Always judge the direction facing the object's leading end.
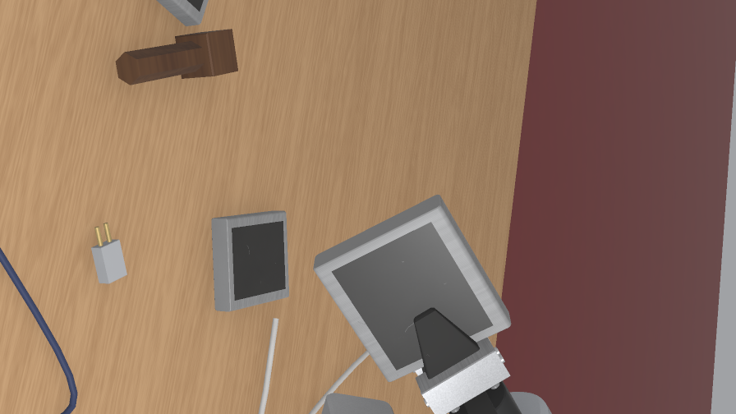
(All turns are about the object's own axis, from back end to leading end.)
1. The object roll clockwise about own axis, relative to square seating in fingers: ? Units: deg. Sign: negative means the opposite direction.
11
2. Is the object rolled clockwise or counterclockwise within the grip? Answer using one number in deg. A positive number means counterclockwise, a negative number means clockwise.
-11
